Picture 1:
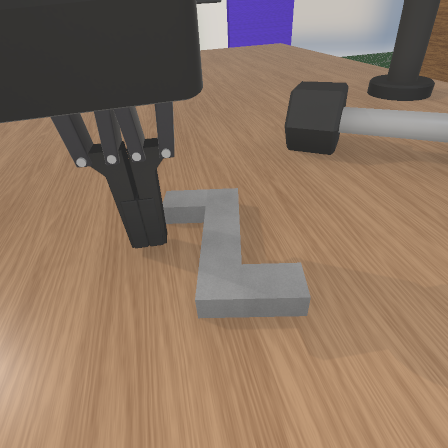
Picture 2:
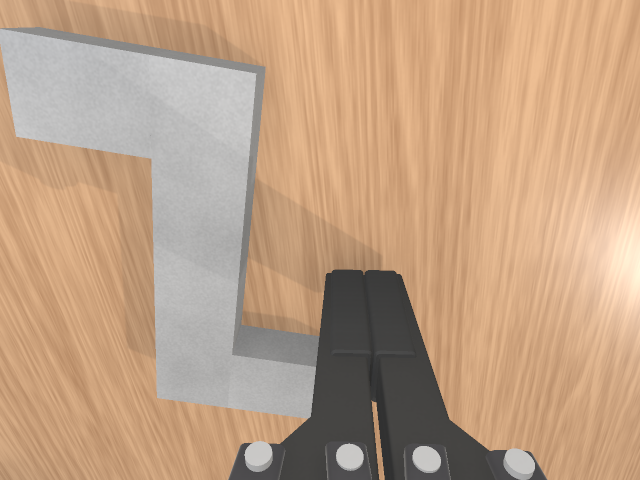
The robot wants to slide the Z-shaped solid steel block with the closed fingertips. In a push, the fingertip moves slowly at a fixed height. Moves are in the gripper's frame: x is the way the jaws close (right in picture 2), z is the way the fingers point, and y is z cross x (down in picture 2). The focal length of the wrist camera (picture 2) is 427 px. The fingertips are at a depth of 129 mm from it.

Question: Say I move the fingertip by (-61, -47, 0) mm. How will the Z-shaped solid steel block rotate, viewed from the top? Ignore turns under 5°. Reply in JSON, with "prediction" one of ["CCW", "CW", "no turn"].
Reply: {"prediction": "CCW"}
